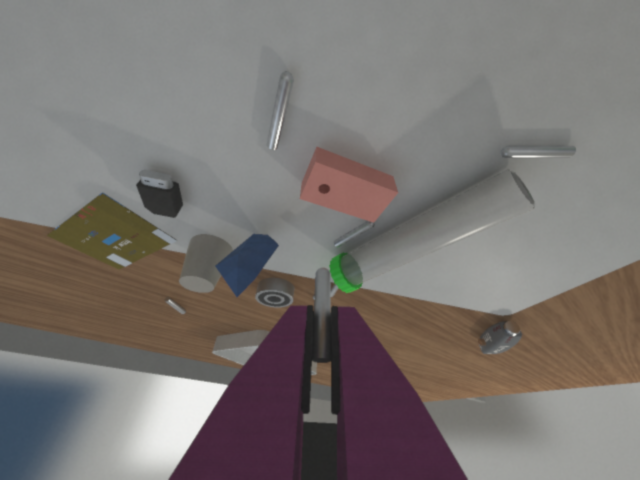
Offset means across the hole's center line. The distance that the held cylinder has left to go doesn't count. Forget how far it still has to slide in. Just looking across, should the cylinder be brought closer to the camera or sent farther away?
closer

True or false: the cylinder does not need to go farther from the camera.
True

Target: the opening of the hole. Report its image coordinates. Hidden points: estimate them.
(324, 189)

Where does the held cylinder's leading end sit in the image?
(322, 268)

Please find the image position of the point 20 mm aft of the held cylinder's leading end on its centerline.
(322, 316)

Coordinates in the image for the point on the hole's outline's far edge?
(324, 193)

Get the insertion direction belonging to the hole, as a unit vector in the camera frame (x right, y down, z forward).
[0.02, -0.76, 0.65]

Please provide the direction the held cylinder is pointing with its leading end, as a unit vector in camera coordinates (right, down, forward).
[0.02, -0.76, 0.65]

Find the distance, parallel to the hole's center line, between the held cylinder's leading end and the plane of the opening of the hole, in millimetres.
50.0 mm

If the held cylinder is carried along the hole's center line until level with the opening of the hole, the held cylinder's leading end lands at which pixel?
(324, 192)

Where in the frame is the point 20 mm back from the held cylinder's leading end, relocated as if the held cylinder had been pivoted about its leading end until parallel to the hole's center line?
(322, 316)
